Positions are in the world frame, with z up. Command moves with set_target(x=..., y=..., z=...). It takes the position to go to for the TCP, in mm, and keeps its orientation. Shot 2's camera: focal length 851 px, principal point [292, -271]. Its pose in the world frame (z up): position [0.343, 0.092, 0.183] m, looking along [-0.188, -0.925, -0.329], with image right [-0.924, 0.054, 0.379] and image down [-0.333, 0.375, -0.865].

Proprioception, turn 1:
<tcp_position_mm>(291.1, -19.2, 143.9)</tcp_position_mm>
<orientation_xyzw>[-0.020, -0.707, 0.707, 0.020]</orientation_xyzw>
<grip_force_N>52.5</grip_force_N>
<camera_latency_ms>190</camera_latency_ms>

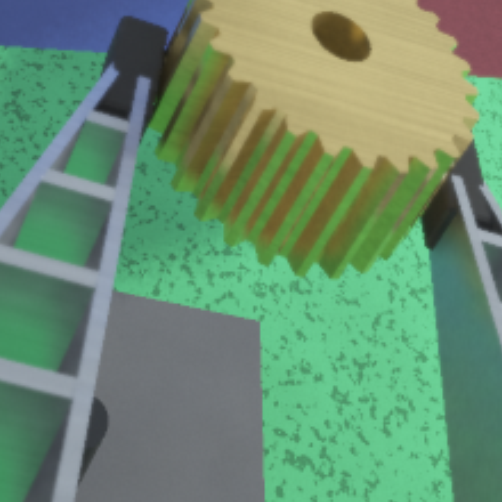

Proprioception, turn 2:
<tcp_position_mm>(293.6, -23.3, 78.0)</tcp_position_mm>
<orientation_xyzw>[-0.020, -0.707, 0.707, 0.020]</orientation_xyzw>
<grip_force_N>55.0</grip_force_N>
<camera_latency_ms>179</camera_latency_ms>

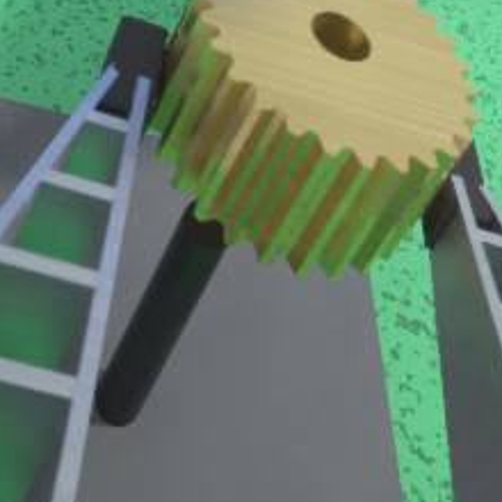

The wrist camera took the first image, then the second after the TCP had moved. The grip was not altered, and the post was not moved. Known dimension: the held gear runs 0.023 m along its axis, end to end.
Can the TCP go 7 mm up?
set_target(x=293.6, y=-23.3, z=85.0)

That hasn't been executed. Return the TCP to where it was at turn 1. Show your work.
Now at (293.6, -23.3, 78.0)
Move by (-2.5, 4.1, 65.9)
x: 293.6 - 2.5 = 291.1
y: -23.3 + 4.1 = -19.2
z: 78.0 + 65.9 = 143.9
Answer: set_target(x=291.1, y=-19.2, z=143.9)
